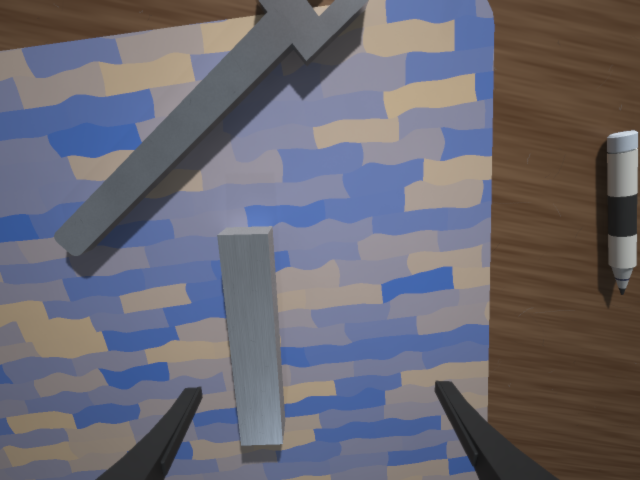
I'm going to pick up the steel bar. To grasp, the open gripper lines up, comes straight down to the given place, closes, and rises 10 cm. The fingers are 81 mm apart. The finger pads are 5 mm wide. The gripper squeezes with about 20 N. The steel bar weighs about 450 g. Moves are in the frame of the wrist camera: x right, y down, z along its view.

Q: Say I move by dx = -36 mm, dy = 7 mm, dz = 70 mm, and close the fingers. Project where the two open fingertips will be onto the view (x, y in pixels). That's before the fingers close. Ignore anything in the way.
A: [185, 344] and [327, 341]

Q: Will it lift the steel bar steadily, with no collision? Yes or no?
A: Yes

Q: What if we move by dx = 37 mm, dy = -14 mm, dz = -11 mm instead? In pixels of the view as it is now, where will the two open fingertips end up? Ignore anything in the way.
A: [308, 363] and [567, 357]

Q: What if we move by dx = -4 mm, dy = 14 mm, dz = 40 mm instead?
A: [225, 379] and [395, 375]

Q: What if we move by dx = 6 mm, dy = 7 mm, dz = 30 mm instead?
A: [241, 374] and [422, 370]

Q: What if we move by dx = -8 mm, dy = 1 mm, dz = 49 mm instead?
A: [223, 347] and [383, 343]
